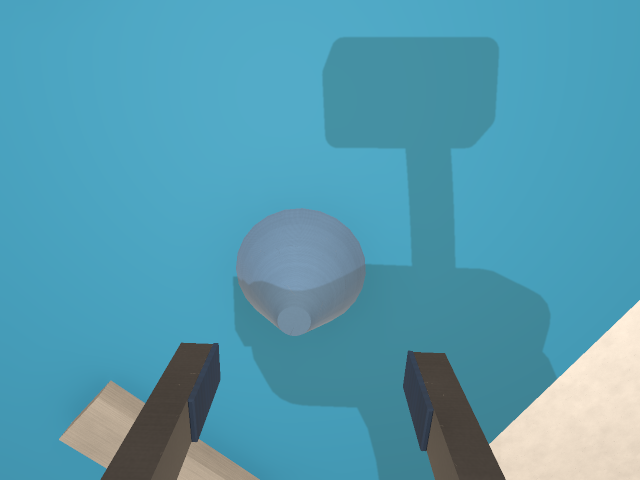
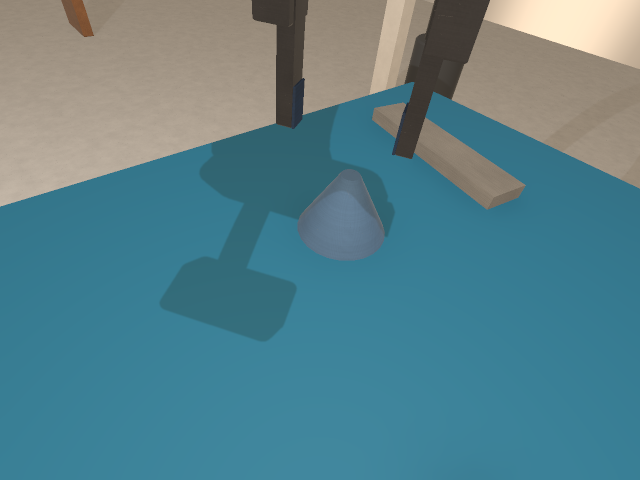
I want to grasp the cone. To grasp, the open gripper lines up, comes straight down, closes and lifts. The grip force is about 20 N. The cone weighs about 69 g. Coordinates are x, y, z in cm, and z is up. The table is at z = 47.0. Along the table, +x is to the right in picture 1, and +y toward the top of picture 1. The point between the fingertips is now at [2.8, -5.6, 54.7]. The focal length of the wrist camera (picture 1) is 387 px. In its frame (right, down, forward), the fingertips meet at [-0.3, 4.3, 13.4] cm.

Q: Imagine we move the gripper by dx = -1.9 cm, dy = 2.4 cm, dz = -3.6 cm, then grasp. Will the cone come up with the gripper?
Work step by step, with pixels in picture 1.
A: Open fingertips: [191, 256] and [346, 263]
Their height above the table: 4.0 cm
Way in: clear.
Between the pads: nothing. They close 0.3 cm to the side of it.
Answer: No

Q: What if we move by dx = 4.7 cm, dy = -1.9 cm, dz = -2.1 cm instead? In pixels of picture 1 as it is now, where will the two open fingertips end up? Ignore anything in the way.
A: [350, 368] and [504, 374]

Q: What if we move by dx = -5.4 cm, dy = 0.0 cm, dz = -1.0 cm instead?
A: [82, 342] and [255, 349]

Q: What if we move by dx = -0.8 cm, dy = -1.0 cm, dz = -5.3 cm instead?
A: [233, 308] and [365, 313]

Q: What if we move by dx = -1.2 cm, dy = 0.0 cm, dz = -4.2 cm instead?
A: [217, 302] and [360, 307]

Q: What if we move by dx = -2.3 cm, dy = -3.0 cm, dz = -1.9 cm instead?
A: [182, 391] and [335, 397]

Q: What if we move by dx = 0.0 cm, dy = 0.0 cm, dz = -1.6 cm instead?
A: [230, 334] and [396, 341]

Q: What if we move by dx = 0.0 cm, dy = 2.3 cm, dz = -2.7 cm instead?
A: [233, 267] and [396, 274]

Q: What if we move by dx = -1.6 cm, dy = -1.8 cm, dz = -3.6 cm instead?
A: [209, 344] and [351, 350]
